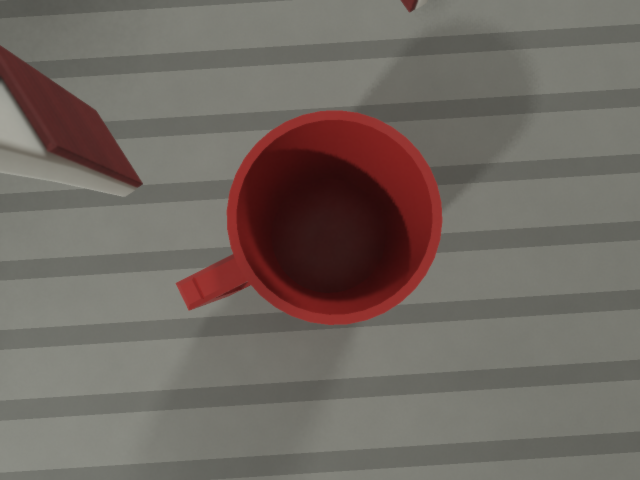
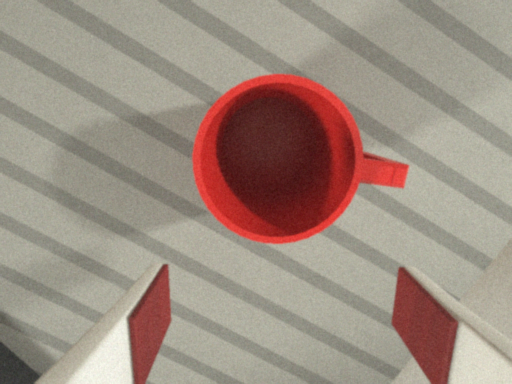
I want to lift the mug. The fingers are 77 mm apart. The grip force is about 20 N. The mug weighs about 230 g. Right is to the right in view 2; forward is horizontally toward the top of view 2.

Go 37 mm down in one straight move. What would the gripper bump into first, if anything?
Nothing
